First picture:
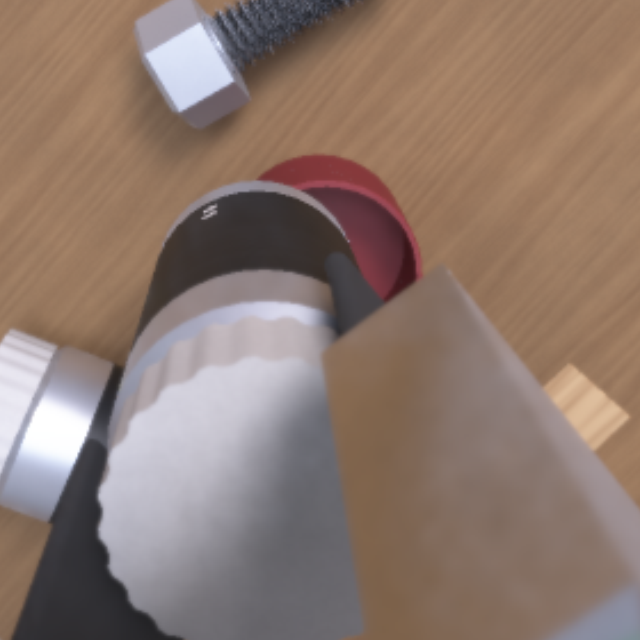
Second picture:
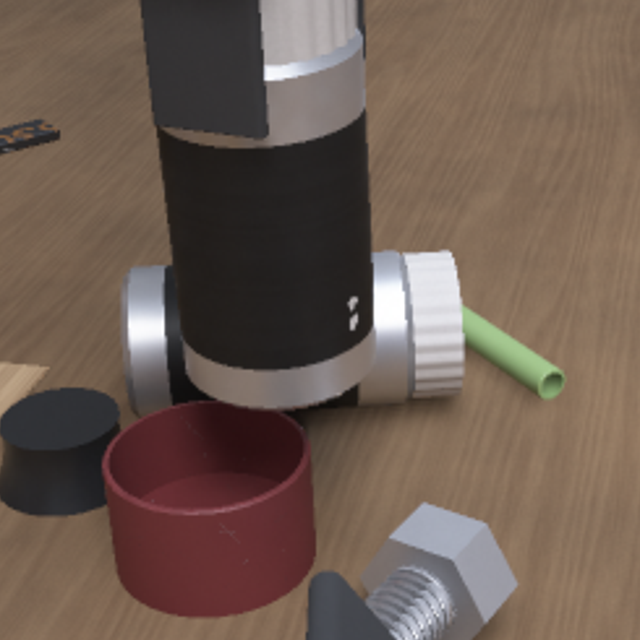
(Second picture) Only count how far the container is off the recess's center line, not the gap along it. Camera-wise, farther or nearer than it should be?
Nearer
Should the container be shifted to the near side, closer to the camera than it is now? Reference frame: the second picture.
No
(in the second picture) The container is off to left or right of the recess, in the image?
Right
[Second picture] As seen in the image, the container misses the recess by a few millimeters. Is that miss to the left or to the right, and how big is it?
To the right, 17.1 mm
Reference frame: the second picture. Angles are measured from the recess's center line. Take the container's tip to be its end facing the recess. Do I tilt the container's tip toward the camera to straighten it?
Yes.
